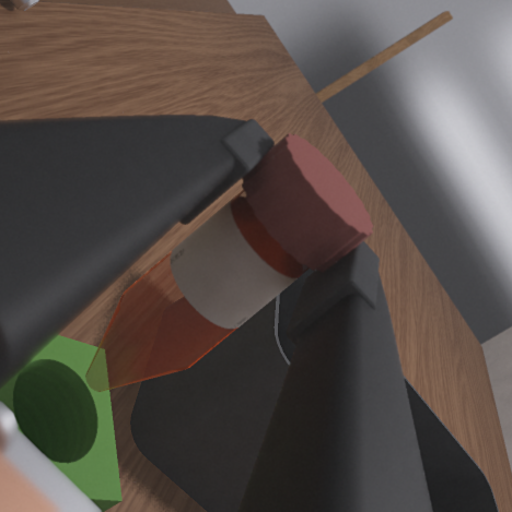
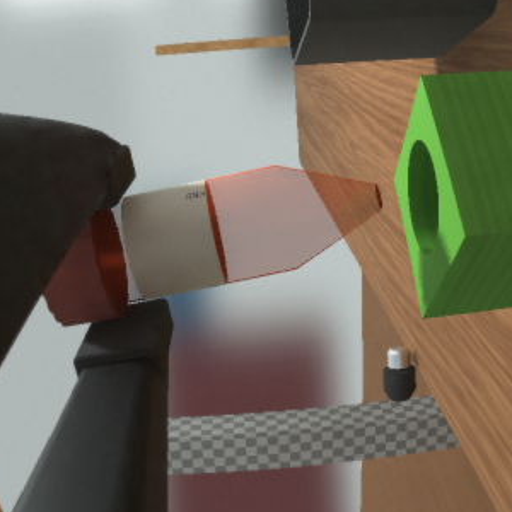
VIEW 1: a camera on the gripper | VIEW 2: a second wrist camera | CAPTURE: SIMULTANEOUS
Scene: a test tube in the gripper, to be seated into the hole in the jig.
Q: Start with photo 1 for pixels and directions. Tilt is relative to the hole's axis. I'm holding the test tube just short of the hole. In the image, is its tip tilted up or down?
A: Down
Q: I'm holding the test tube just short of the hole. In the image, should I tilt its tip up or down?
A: Up
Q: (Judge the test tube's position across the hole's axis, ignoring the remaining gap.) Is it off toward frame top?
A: Yes
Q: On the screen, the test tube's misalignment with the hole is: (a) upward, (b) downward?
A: (a) upward
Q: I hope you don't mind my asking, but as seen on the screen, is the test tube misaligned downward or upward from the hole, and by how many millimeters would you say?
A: Upward, 1 mm
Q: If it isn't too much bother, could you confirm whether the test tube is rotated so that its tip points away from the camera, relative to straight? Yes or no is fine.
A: Yes
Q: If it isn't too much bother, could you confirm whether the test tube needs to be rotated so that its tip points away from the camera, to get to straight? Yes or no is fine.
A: No
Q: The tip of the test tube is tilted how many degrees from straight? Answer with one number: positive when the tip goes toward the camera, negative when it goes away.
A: -1.7°
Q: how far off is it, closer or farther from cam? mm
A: farther, 4 mm
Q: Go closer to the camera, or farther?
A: Closer.
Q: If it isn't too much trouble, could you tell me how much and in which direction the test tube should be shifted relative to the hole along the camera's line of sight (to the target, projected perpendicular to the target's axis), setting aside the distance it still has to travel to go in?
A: 4 mm toward the camera
